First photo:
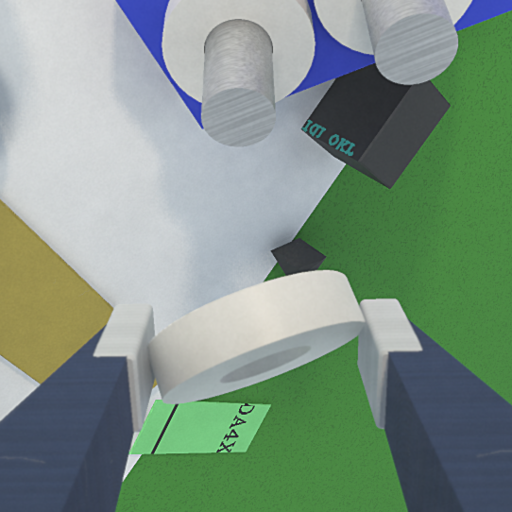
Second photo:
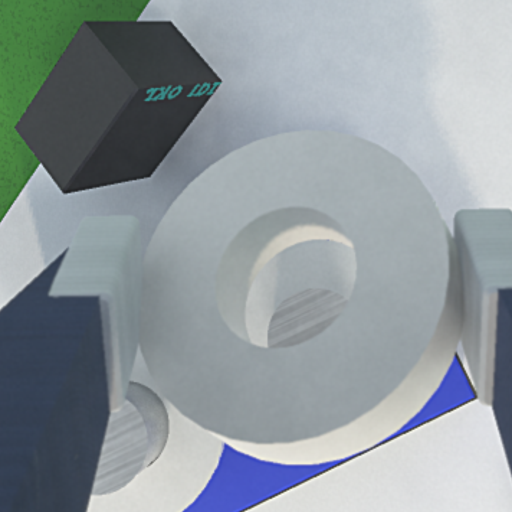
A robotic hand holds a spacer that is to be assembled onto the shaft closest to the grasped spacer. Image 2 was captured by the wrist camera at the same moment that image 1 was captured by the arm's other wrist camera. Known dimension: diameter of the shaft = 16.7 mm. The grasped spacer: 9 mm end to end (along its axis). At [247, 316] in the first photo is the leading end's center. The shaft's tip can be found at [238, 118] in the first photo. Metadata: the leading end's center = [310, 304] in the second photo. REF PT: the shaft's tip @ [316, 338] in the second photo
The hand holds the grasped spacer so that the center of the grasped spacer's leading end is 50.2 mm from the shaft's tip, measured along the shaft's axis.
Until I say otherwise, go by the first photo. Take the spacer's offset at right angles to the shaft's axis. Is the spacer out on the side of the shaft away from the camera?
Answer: Yes

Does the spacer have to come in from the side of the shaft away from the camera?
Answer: Yes

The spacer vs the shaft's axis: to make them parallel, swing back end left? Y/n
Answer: yes

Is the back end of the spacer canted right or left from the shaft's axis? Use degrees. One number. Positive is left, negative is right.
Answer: -20

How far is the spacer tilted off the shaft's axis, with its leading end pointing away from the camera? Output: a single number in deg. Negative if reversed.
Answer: -21

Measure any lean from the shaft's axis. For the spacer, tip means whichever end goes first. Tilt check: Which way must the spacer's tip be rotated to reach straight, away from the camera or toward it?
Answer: The tip must be rotated 21° away from the camera.

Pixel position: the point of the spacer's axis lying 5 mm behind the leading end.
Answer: [257, 341]

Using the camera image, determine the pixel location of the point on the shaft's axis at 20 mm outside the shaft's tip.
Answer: [238, 181]

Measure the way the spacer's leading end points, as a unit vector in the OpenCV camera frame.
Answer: [-0.34, -0.88, 0.32]

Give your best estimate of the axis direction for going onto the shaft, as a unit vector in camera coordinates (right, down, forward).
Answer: [0.00, -0.76, 0.65]

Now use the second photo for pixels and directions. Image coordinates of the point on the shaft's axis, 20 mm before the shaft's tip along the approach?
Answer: [318, 339]

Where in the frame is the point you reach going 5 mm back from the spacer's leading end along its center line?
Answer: [296, 289]

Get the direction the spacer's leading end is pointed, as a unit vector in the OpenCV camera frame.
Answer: [0.36, 0.50, 0.79]

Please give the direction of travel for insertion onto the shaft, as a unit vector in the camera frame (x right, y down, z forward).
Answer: [0.03, 0.19, 0.98]

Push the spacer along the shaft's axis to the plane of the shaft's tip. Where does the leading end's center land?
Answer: [307, 310]

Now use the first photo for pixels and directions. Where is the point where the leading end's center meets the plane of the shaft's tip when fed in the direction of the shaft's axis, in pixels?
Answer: [245, 134]

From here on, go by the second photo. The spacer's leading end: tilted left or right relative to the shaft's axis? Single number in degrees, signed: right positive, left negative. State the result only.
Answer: 19

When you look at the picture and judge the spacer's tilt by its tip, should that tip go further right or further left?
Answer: The tip should go further left.

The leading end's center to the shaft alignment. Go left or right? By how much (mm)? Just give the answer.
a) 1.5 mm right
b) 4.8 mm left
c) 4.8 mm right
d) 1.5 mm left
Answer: a
